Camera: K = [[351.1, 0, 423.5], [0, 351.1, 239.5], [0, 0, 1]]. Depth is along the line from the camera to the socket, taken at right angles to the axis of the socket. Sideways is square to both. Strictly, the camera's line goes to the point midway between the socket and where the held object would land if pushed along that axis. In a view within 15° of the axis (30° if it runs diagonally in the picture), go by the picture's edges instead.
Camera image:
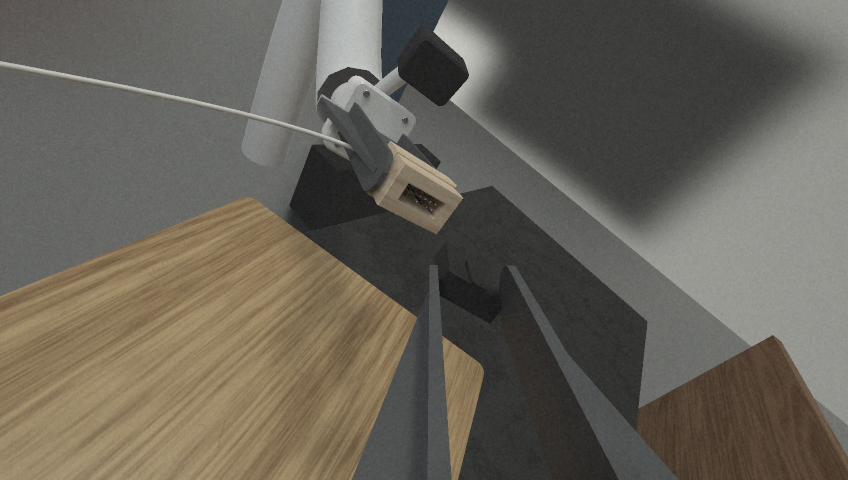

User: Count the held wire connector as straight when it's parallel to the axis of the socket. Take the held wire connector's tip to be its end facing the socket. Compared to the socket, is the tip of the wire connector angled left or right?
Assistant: Right.
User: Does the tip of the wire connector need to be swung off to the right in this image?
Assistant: No.
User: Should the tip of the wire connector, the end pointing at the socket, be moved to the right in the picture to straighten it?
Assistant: No
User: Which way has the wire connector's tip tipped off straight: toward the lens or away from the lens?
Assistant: Away from the lens, by 19°.
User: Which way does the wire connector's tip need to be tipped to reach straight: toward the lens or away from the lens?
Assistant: Toward the lens, by 19°.
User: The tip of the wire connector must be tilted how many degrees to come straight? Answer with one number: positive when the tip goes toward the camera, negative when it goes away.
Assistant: +19°
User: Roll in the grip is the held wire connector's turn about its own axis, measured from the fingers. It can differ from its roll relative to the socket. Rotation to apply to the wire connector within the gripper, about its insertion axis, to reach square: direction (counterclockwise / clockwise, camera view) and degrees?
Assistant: counterclockwise, 32°
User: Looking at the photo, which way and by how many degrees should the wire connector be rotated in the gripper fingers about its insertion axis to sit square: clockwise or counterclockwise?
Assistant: counterclockwise, 32°
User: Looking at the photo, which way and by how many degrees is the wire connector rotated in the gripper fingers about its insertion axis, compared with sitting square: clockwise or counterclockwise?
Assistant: clockwise, 32°
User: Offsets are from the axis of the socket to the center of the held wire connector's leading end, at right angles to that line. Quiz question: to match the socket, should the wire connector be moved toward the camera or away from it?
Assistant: Toward it
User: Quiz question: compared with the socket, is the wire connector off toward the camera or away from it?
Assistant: Away from it
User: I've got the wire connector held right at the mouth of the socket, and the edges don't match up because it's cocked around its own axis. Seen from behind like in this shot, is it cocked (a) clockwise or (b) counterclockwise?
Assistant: b
